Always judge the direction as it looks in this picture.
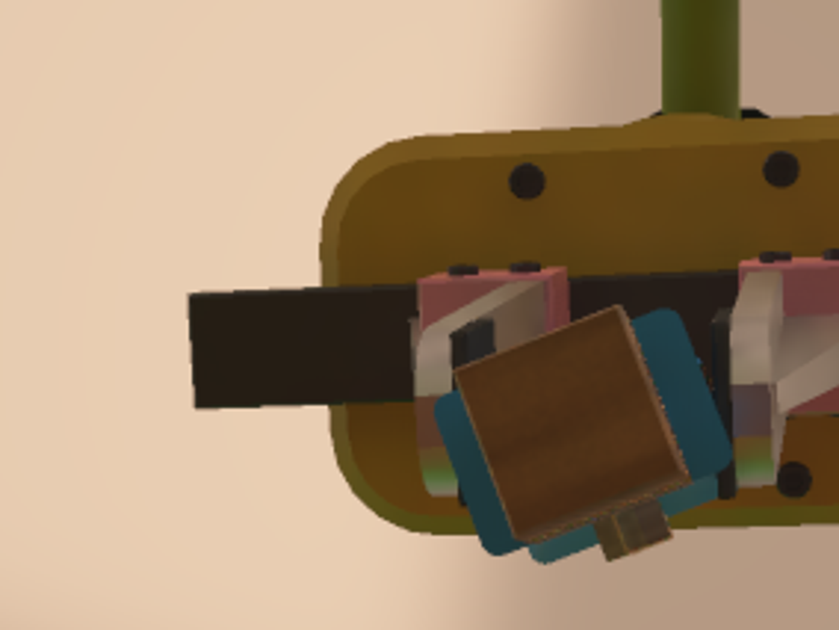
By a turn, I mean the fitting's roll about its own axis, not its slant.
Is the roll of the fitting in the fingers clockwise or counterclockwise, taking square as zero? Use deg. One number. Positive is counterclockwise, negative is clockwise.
+20

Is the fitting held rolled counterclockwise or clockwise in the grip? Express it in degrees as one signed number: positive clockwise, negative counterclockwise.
-20
